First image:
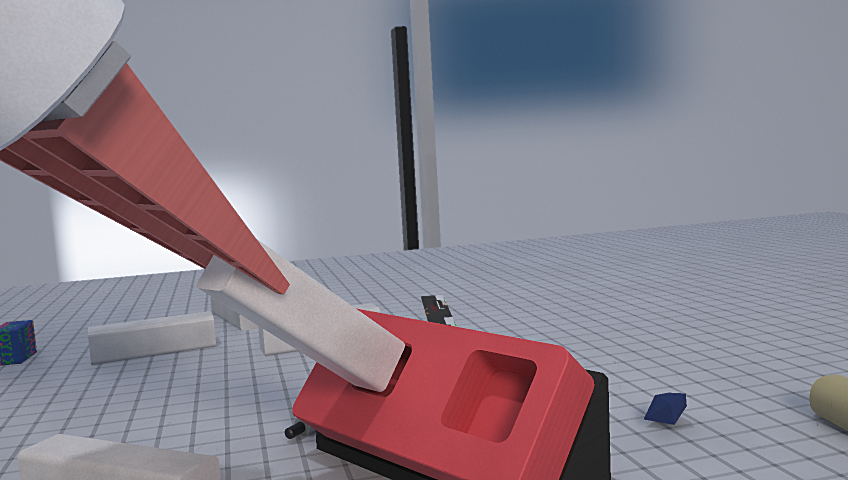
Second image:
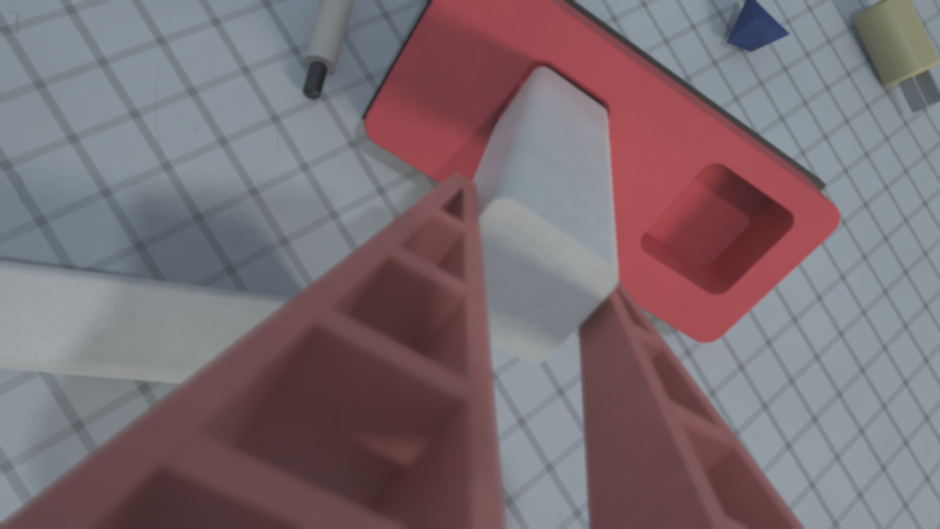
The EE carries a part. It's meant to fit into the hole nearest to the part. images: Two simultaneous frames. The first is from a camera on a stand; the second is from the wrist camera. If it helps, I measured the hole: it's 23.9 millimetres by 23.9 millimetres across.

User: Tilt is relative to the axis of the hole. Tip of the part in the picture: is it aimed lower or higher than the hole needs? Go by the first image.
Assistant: higher
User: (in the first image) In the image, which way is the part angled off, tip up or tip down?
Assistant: Tip up
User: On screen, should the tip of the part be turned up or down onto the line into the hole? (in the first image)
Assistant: down
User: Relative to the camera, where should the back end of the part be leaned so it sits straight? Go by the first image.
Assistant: Toward the camera
